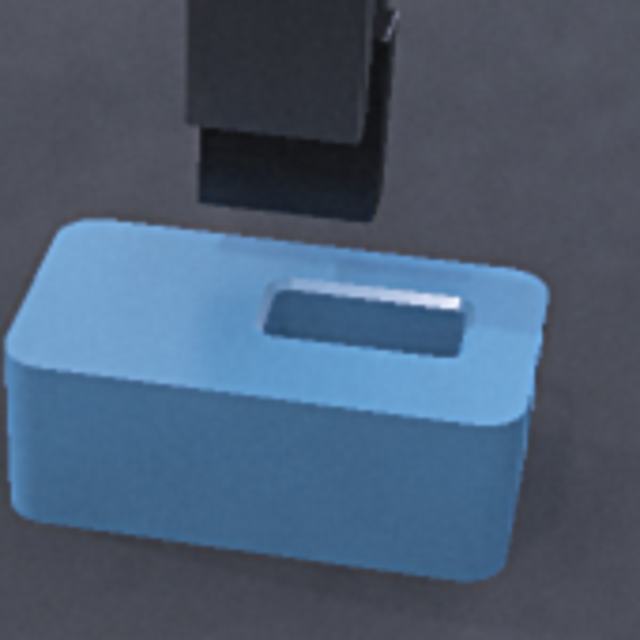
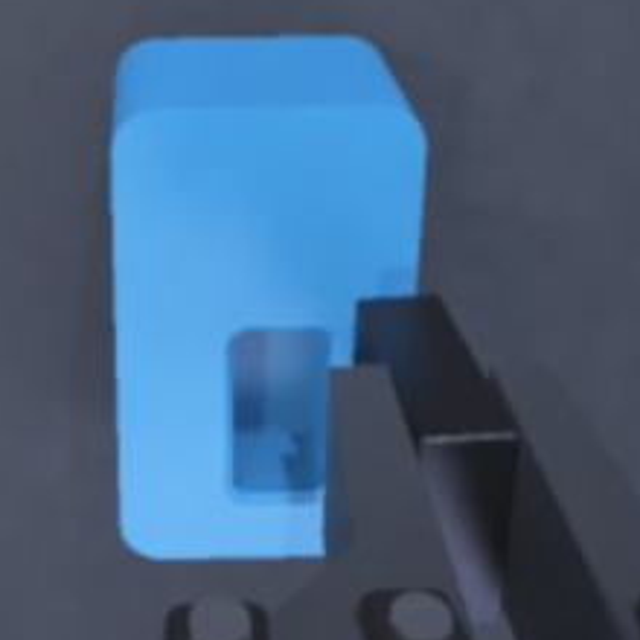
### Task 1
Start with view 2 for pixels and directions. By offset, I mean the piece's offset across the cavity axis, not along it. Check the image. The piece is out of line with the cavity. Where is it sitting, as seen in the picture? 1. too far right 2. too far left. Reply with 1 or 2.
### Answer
1
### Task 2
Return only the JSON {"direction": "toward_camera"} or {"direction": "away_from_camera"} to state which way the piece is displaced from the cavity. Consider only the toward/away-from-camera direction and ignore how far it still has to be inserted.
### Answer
{"direction": "toward_camera"}
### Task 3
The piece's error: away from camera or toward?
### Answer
Toward the camera.
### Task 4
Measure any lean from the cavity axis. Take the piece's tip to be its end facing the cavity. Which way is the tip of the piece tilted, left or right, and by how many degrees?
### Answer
Left, 3 degrees
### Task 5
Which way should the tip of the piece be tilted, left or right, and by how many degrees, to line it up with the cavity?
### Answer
Right, 3 degrees
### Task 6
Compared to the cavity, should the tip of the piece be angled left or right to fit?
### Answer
Right.
